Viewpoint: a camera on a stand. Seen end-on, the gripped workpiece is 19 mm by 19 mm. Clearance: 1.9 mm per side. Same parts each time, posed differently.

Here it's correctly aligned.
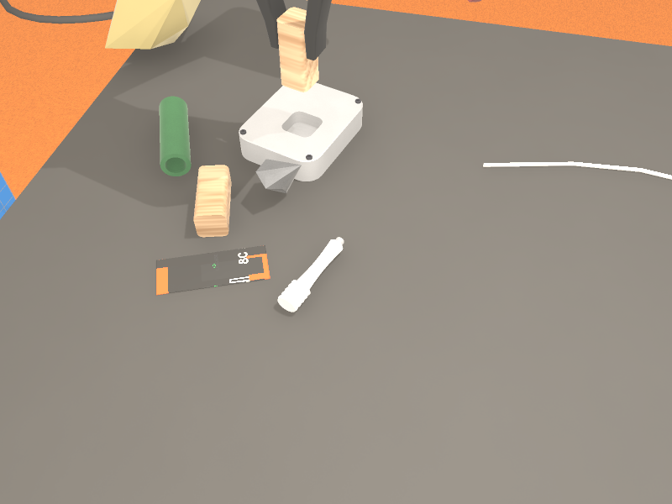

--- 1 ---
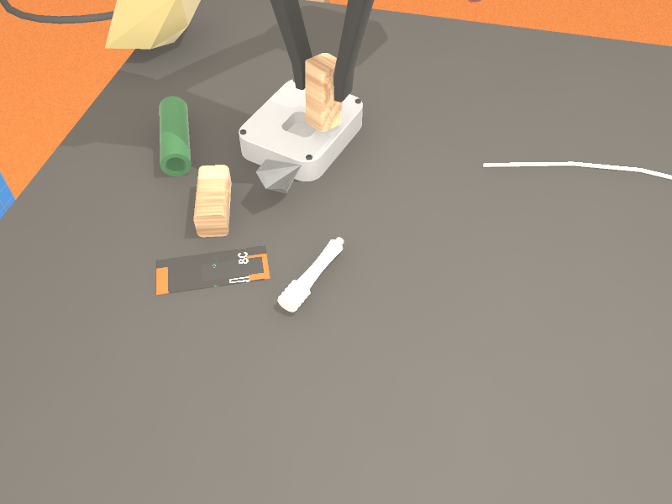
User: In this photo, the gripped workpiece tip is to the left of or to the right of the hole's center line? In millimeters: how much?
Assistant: 14.4 mm right
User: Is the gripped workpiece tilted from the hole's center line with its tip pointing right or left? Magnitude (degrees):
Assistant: 1° left
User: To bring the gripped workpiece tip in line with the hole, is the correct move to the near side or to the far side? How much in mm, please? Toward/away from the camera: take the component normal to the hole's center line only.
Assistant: 2.6 mm to the far side
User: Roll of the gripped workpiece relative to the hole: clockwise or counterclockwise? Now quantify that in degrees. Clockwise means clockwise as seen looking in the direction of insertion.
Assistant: 19° clockwise
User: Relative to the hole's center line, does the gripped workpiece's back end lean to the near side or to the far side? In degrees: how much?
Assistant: 5° to the far side
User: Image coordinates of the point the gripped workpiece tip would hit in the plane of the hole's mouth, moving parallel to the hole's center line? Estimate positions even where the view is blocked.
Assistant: (323, 126)
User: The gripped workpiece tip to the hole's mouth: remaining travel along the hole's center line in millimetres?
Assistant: 3.5 mm

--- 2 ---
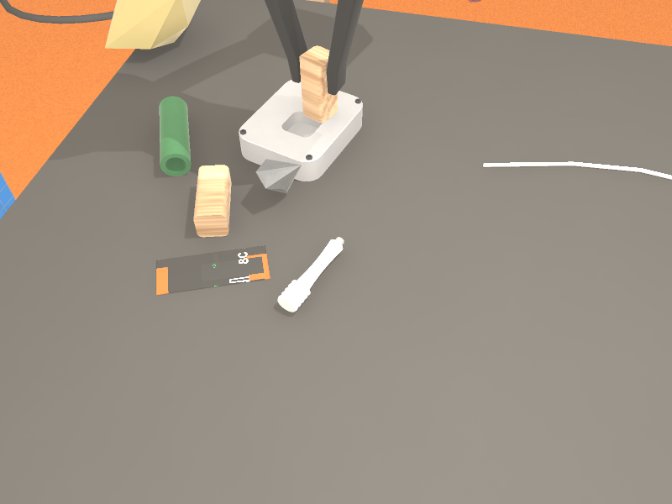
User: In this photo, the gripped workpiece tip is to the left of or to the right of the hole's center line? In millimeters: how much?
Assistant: 12.6 mm right
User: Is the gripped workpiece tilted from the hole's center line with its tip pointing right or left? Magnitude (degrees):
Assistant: 1° right
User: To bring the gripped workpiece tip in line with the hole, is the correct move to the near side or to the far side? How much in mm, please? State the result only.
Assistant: 12.0 mm to the near side
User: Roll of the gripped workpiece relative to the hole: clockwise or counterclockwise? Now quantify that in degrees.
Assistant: 10° clockwise
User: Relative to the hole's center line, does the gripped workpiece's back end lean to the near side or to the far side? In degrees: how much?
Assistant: 1° to the far side
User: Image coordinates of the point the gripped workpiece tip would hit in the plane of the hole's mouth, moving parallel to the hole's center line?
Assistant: (320, 112)
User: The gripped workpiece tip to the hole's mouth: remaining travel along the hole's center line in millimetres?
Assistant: 0.4 mm

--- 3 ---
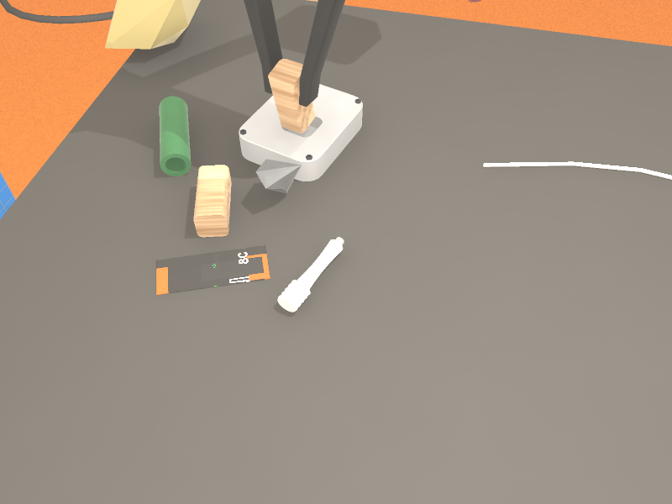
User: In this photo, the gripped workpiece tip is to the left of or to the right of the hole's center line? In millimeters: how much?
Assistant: 2.6 mm left
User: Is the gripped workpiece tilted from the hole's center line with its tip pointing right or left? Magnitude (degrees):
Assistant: 7° right
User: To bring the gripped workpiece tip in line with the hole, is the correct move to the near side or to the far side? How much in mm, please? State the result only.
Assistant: 1.6 mm to the near side
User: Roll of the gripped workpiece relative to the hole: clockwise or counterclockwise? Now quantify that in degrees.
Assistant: 0°
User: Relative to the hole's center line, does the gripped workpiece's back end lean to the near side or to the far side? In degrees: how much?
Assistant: 9° to the near side
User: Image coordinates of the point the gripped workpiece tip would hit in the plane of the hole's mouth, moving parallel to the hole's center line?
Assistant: (298, 122)
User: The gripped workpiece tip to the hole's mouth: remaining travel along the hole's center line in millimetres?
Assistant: 2.3 mm

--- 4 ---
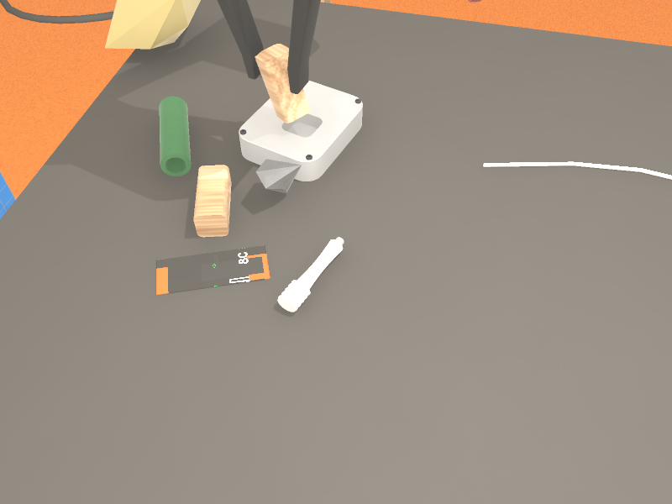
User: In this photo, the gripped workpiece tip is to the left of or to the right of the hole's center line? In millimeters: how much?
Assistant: 5.3 mm left
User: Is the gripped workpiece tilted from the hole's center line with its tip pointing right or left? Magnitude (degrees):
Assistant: 15° right
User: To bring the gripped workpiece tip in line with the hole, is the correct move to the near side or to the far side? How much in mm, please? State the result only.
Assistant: 1.1 mm to the far side
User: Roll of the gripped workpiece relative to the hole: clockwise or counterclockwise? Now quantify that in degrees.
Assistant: 30° clockwise
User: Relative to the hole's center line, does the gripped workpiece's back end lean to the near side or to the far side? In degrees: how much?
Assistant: 10° to the far side
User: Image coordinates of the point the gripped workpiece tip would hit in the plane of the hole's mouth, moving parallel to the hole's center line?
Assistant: (294, 125)
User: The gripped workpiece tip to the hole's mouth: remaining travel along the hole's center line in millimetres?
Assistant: 10.1 mm

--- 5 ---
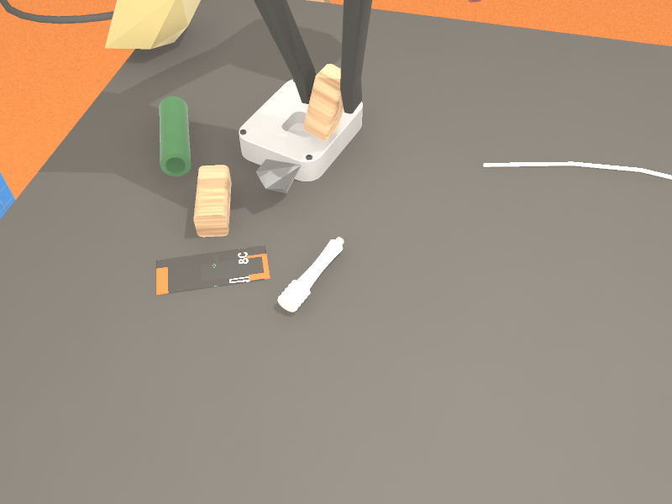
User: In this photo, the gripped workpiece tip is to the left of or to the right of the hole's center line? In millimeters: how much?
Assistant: 12.3 mm right
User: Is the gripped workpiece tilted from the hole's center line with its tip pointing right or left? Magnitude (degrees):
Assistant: 12° left
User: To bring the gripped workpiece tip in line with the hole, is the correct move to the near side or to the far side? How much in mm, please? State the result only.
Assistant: 8.7 mm to the far side
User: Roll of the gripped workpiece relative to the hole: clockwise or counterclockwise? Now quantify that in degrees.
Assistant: 0°
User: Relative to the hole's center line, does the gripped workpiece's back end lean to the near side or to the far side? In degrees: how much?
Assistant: 8° to the near side
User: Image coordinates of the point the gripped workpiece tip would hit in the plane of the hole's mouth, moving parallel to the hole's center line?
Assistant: (320, 131)
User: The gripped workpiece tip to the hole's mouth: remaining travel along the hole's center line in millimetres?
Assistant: 4.2 mm

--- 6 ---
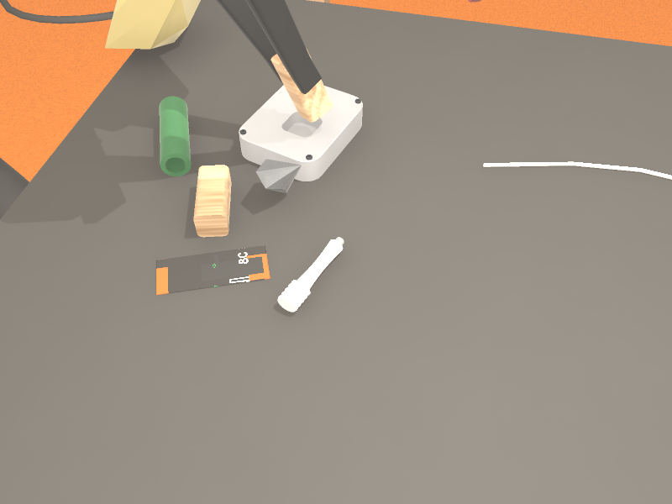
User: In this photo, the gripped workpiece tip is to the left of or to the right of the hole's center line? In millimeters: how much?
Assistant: 9.5 mm right
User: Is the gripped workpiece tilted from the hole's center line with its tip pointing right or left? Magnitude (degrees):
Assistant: 21° right
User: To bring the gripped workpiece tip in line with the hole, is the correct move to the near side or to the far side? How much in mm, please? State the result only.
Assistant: 5.7 mm to the far side
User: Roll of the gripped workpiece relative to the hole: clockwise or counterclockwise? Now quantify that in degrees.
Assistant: 25° clockwise
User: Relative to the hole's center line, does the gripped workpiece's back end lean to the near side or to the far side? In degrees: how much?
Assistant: 3° to the far side
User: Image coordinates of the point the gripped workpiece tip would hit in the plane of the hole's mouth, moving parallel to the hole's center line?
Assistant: (316, 129)
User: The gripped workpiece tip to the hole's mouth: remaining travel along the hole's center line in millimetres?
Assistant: 15.6 mm

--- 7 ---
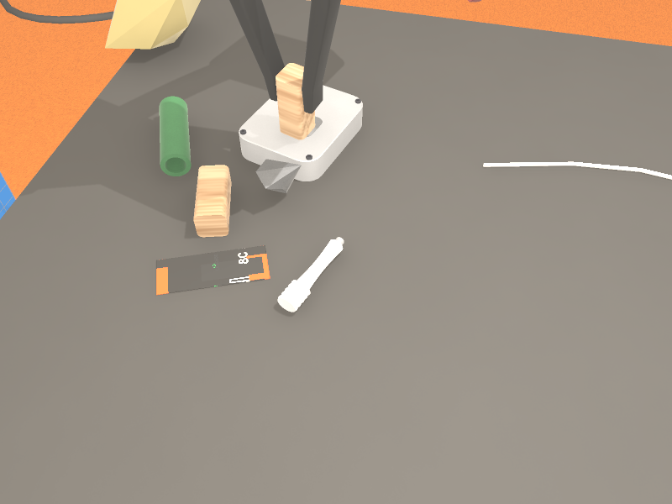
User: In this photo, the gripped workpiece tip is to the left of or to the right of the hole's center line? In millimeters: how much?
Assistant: 3.1 mm left
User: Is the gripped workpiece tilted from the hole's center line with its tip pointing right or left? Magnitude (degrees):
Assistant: 0°
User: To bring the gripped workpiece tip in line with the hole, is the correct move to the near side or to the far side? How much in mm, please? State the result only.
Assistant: 4.8 mm to the far side
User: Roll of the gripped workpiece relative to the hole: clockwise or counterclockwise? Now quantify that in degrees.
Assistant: 1° clockwise
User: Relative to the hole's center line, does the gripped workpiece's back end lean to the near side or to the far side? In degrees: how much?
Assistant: 4° to the near side
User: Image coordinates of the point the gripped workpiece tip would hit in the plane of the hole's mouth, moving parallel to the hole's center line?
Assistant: (297, 128)
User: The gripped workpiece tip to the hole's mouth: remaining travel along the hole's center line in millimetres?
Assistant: 0.9 mm
